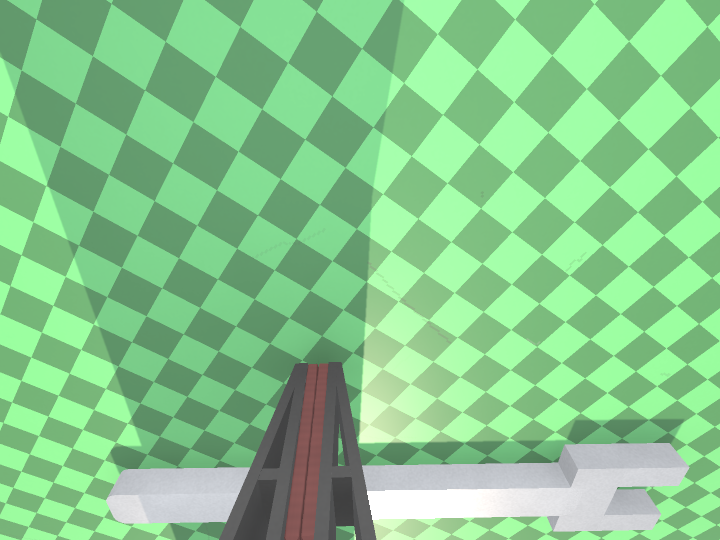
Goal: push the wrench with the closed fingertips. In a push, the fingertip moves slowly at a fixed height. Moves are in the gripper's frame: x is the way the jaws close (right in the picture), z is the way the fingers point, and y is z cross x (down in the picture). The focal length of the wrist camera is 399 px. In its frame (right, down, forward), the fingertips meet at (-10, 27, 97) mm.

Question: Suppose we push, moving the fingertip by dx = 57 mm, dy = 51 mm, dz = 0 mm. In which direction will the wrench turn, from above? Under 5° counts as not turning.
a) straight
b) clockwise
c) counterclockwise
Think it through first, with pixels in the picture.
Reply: The push goes from (320, 379) to (519, 500).
In the picture, it goes mostly right.
The center of mass is at (417, 491).
The push's line passes above the center of mass.
Pushing right, above the center of mass, turns it clockwise.
Answer: b
